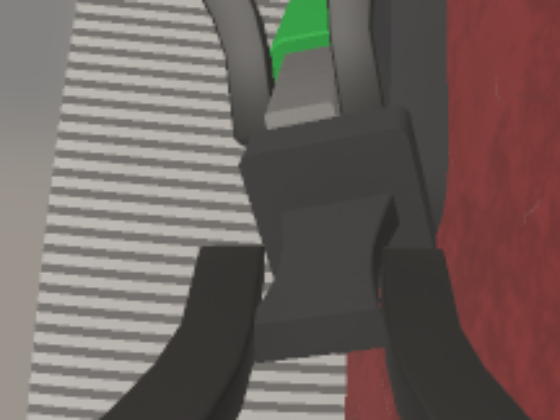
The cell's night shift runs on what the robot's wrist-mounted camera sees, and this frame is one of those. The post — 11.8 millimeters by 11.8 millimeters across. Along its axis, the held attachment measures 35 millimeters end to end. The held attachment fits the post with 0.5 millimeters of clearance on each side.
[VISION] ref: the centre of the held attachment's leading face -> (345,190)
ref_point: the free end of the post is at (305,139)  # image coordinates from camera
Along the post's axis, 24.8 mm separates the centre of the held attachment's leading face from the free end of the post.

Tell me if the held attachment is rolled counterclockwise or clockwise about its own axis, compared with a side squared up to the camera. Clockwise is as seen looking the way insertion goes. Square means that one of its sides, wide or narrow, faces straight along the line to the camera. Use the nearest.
counterclockwise

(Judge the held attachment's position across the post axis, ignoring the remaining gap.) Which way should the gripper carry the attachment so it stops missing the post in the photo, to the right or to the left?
It should carry it to the left.

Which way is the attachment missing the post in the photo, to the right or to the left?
It's missing it to the right.

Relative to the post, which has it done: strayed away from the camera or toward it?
toward

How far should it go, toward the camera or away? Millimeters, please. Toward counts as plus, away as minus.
-3.2 mm

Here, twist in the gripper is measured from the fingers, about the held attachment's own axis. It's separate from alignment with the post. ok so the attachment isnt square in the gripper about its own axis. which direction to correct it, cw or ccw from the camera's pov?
cw

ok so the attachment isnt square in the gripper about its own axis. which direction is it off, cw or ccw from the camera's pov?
ccw

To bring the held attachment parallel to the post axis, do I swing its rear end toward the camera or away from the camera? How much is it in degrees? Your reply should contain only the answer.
toward, 2°

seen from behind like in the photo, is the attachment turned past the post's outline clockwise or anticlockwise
anticlockwise
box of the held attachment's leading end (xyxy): [248, 102, 439, 268]
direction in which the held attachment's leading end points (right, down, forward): [0.16, -0.39, 0.91]
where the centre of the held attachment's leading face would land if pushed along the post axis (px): (349,127)
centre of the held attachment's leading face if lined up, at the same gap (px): (293,203)
